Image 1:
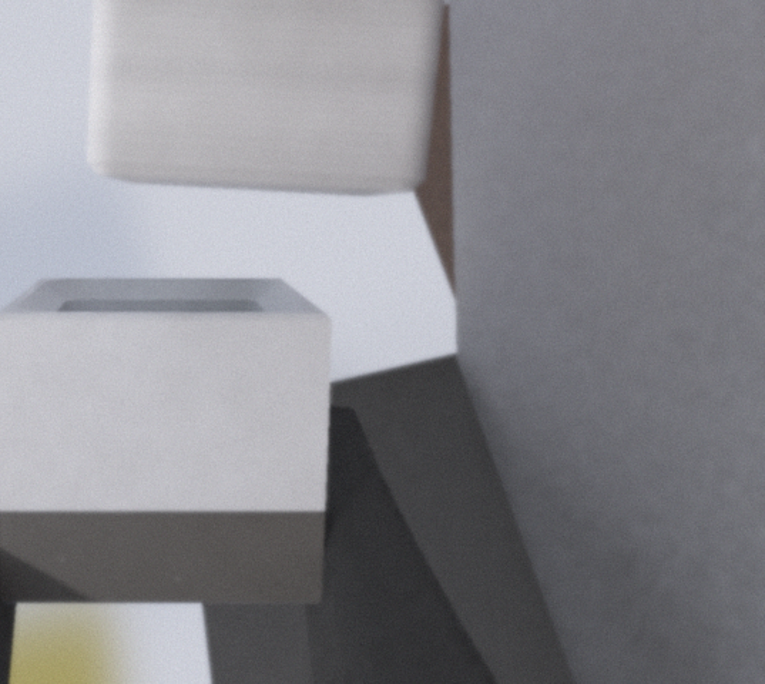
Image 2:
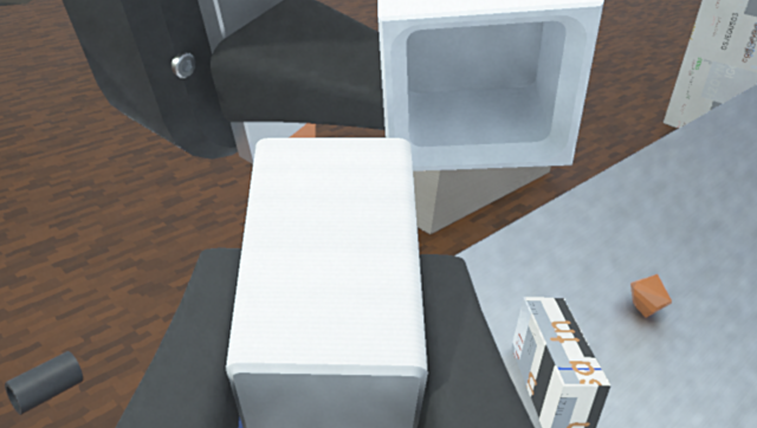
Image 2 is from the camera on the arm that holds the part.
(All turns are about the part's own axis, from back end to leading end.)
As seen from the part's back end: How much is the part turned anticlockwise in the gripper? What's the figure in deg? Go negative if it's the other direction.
2
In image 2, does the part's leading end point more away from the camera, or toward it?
Away
